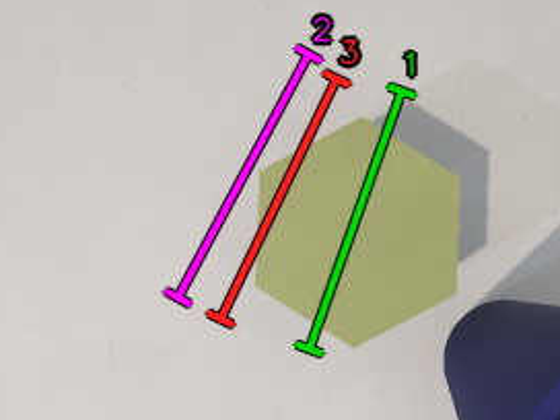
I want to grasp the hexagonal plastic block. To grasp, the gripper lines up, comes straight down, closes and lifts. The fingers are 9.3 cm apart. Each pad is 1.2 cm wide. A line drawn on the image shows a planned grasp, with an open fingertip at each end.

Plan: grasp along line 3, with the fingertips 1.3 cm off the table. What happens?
It slips out as the fingers close.
